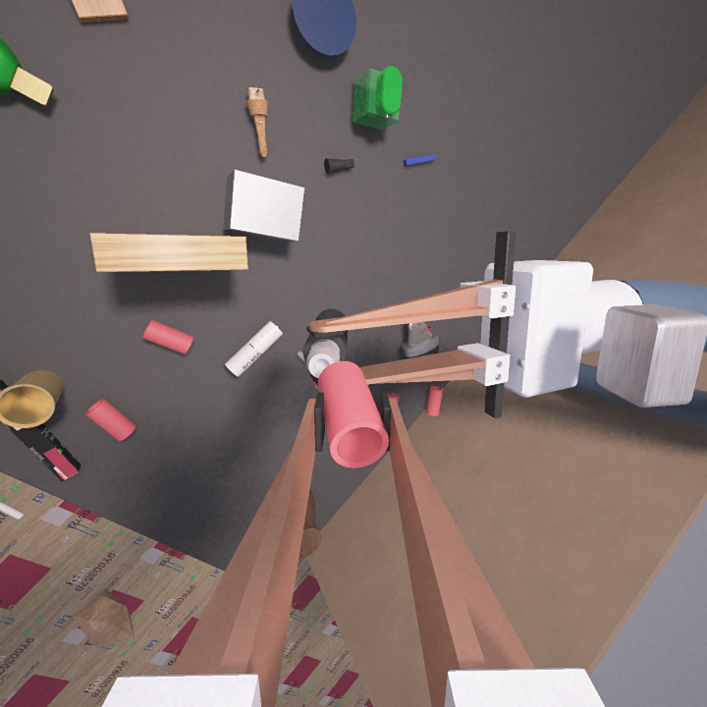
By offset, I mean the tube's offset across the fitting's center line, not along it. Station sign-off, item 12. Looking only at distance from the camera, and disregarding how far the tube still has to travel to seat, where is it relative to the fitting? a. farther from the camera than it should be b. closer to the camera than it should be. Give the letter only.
a
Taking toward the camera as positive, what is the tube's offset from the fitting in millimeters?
-2 mm
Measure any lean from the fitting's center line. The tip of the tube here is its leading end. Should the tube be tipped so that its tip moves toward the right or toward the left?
Its tip should move toward the right.
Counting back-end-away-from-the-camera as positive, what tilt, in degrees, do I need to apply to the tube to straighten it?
-9 degrees
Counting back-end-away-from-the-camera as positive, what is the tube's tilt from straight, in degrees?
9 degrees
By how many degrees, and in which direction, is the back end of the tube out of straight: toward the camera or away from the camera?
9°, away from the camera
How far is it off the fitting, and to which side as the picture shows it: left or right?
10 mm to the right
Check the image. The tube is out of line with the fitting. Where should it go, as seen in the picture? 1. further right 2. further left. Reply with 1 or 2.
2
